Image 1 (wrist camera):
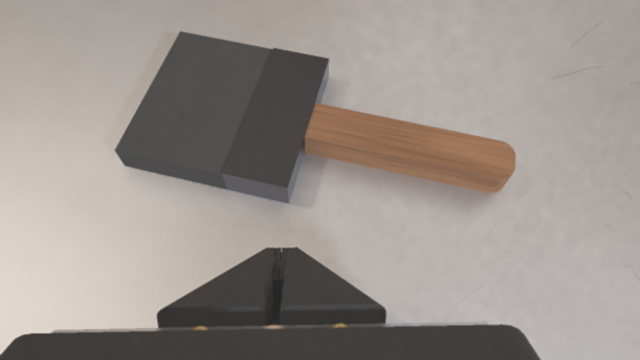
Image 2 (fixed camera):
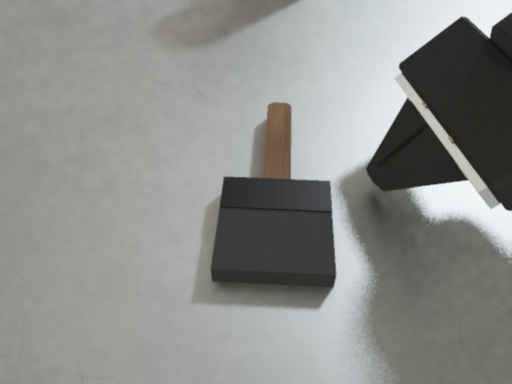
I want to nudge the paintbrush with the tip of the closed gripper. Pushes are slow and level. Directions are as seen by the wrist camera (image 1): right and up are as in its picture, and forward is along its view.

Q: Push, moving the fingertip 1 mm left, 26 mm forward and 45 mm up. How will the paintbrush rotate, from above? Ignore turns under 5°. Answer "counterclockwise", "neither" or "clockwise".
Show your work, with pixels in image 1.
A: The push goes from (282, 267) to (285, 146).
In image 1, it goes mostly up.
The center of mass is at (283, 121).
The push's line passes through the center of mass.
Pushing up, through the center of mass, slides it with almost no turn.
Answer: neither
